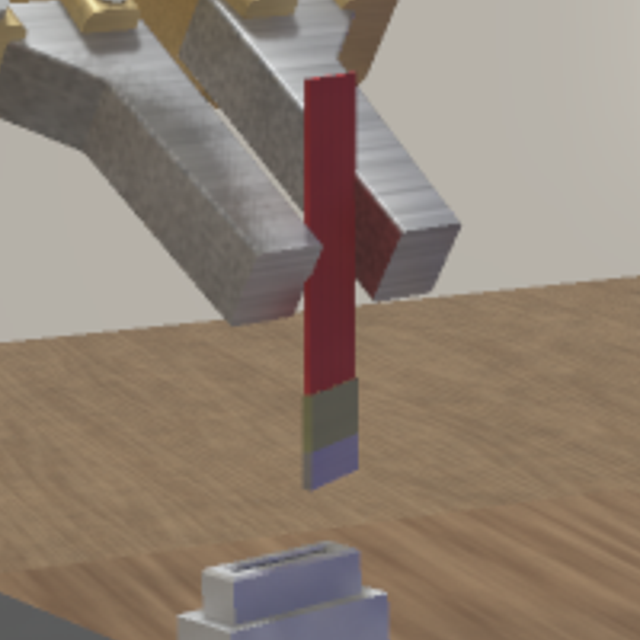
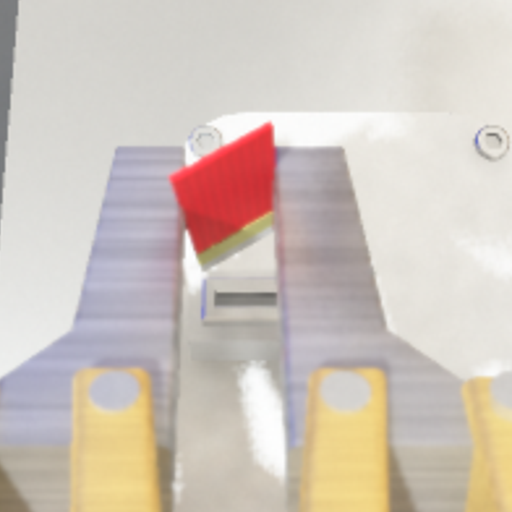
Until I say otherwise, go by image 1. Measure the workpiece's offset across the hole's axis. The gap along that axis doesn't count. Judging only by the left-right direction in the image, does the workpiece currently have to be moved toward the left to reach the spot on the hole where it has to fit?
Yes
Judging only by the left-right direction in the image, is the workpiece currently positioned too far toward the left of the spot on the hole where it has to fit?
No
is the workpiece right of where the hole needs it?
yes
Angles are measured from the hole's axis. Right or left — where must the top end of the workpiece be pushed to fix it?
It must be pushed to the left.
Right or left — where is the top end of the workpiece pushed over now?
It is pushed over to the right.
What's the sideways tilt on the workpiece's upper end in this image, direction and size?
Right, 2°
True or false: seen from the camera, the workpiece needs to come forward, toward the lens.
False
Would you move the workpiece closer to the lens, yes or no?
No
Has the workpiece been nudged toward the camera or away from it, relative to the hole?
Toward it
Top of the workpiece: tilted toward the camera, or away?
Away
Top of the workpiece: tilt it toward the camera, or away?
Toward
